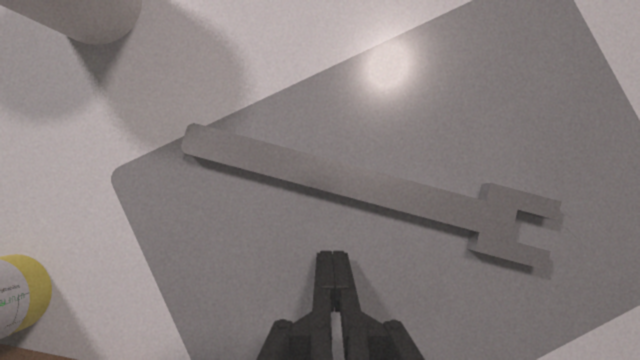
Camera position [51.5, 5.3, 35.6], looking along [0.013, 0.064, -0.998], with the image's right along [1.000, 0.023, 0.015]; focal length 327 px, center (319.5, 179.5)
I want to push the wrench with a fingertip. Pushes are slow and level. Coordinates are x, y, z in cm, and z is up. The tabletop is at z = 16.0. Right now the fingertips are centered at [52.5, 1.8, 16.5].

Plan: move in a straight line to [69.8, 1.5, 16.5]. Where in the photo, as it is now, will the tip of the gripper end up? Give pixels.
[627, 273]

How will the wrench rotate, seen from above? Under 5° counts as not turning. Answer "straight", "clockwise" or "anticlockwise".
straight
